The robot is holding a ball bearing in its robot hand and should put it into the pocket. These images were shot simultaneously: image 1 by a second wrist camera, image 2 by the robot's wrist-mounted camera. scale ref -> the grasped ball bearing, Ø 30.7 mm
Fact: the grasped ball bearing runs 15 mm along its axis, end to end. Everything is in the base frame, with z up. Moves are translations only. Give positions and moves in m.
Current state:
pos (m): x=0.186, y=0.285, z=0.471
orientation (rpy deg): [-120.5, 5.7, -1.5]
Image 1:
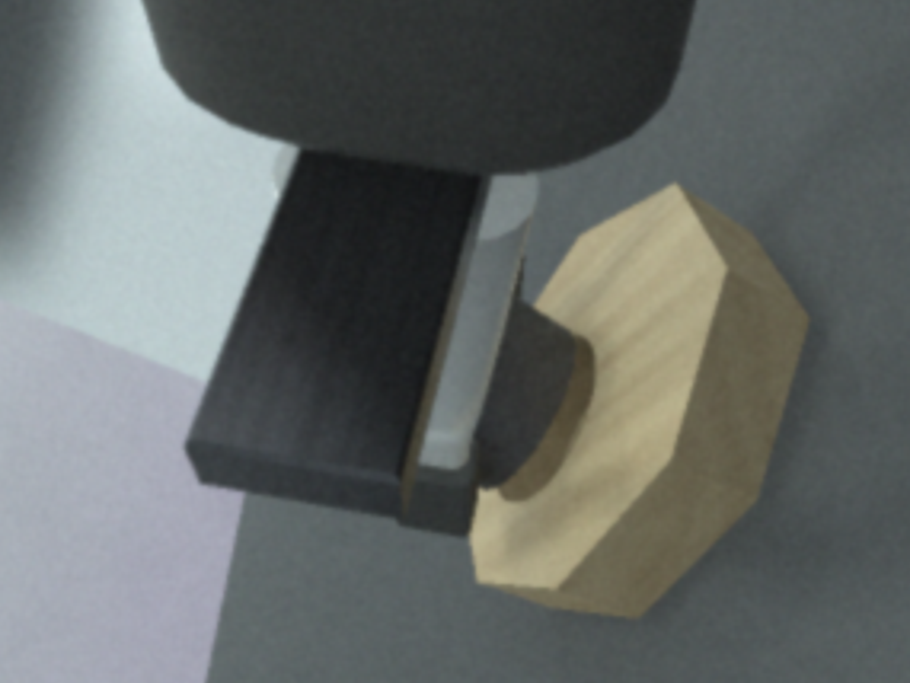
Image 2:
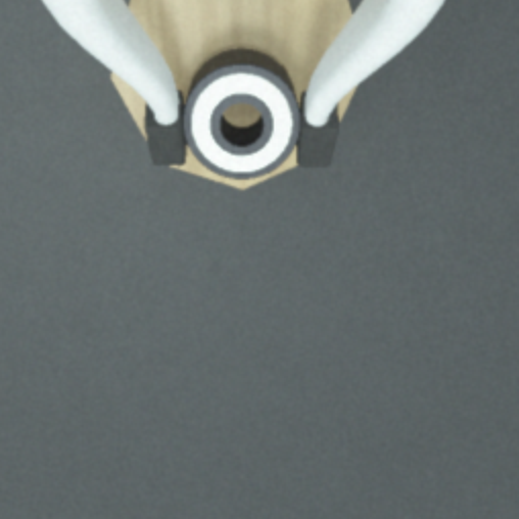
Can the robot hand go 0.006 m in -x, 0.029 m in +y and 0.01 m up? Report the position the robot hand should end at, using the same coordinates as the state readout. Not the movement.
x=0.180, y=0.314, z=0.481
